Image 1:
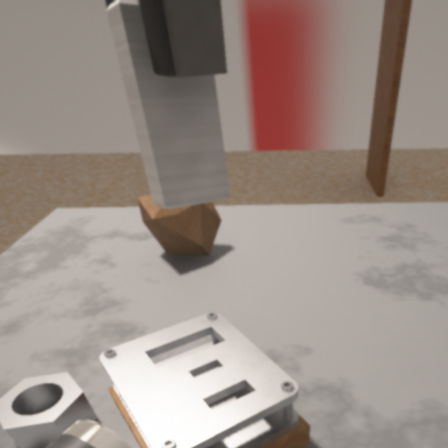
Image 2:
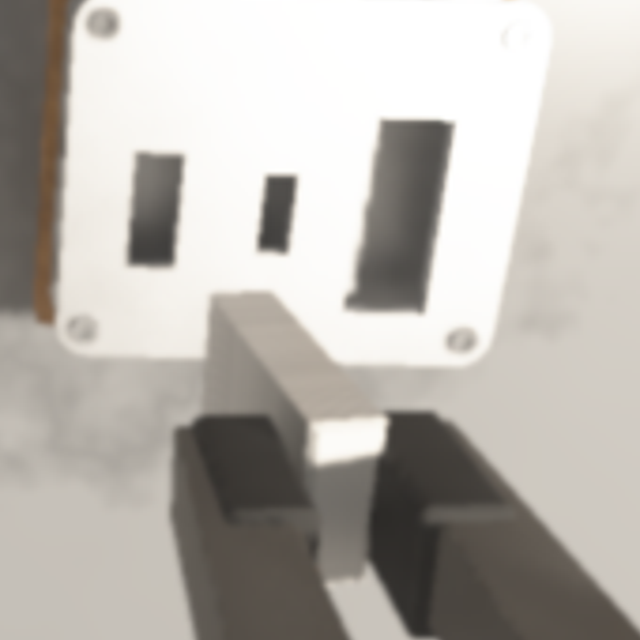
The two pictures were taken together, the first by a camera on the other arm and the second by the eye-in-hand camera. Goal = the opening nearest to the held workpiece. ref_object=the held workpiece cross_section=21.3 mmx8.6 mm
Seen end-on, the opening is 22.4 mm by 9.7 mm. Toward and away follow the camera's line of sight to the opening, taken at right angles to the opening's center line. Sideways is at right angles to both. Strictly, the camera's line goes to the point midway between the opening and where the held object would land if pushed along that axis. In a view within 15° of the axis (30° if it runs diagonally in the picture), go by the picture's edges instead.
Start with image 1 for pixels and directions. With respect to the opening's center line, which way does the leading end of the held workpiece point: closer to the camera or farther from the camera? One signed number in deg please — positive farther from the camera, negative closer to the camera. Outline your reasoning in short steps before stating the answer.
If it were straight, the held workpiece would be seen about 73° from end-on
It's seen about 82° from end-on
Its tail end leans 82 - 73 = 9° farther from the camera, so its leading end points closer to the camera
=> -9
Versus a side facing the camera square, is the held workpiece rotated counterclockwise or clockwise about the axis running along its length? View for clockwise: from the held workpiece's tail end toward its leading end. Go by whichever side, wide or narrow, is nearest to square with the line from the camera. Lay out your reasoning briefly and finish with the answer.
Across its leading end, its midline runs from (162, 207) to (221, 198)
Square to the camera, that would run from (159, 205) to (225, 199)
So it's rolled about 25° counterclockwise
=> Counterclockwise
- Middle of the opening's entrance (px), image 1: (229, 394)
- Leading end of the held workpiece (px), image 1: (193, 202)
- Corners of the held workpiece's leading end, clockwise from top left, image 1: (157, 206), (215, 196), (226, 199), (167, 209)
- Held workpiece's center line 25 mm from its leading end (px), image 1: (173, 95)
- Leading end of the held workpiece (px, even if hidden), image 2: (232, 361)
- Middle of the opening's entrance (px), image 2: (155, 211)
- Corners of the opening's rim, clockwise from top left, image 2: (134, 151), (186, 152), (175, 269), (125, 267)
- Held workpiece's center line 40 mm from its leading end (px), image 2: (336, 503)
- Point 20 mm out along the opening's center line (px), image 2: (169, 240)
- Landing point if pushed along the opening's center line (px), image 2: (161, 213)
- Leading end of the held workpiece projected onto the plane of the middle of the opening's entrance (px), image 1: (228, 393)
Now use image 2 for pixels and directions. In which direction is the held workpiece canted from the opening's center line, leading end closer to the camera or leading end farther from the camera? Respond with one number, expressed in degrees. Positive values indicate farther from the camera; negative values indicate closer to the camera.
-7
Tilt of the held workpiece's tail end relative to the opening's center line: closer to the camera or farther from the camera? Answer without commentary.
Farther
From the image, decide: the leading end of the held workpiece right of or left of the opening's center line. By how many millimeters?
Right, 0.8 mm
